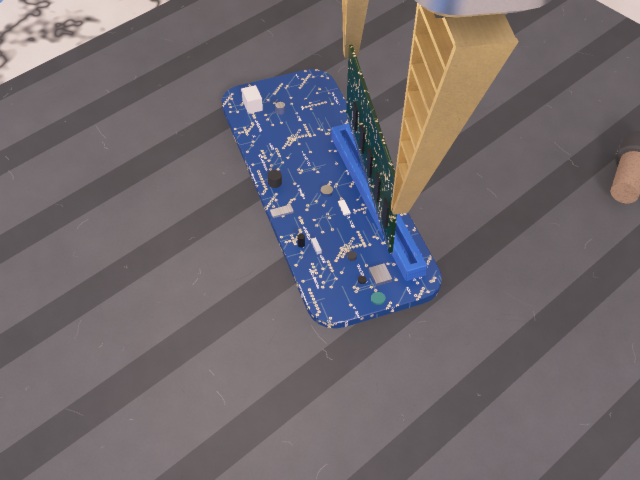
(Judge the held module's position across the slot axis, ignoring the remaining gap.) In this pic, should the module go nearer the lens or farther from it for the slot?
Farther

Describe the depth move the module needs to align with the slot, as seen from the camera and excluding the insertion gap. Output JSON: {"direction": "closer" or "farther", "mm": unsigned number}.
{"direction": "farther", "mm": 1}

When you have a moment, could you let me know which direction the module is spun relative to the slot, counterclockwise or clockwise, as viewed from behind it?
Clockwise

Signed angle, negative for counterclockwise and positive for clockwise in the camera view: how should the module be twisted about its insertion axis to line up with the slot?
-8.6°

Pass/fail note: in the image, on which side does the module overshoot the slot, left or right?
Left
